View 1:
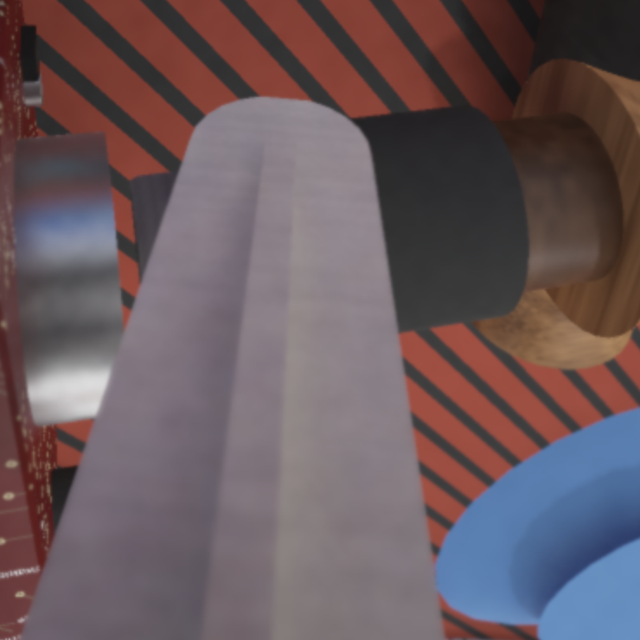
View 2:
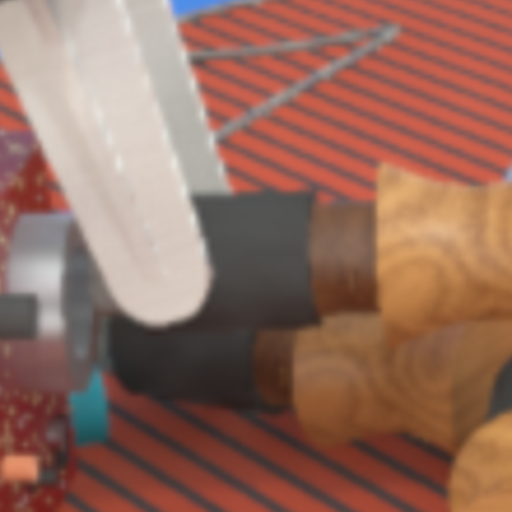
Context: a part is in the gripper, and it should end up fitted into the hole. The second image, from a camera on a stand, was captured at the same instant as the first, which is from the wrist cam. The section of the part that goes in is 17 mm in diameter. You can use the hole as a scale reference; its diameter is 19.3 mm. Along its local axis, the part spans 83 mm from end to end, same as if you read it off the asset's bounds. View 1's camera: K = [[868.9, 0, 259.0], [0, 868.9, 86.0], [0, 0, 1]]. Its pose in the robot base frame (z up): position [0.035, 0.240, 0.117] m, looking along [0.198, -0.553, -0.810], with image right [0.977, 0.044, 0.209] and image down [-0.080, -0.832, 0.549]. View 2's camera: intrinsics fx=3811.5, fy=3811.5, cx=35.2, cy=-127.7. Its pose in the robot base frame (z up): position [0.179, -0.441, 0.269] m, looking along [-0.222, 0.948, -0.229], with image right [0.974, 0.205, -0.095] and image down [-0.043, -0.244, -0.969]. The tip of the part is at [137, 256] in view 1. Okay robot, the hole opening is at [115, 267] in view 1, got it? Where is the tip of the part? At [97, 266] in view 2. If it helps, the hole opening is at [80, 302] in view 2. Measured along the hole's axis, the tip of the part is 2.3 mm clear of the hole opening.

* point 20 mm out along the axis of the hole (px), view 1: [286, 247]
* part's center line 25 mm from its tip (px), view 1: [363, 225]
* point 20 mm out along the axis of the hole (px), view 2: [194, 300]
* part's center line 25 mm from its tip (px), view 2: [239, 261]
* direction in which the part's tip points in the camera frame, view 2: [-0.98, 0.05, 0.19]
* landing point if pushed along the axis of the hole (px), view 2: [84, 266]
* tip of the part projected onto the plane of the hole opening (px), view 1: [116, 259]
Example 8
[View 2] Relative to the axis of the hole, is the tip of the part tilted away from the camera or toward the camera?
toward
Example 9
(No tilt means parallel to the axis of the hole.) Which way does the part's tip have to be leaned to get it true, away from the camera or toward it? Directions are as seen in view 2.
Away
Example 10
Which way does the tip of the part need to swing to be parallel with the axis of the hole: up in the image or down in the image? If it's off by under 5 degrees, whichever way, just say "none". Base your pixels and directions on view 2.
none
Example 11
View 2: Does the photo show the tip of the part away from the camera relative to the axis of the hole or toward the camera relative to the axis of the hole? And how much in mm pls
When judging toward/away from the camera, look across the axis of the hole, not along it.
away, 4 mm
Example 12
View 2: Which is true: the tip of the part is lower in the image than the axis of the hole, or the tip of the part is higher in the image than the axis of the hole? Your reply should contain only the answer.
higher
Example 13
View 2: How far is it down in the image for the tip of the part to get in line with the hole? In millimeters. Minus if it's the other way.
6
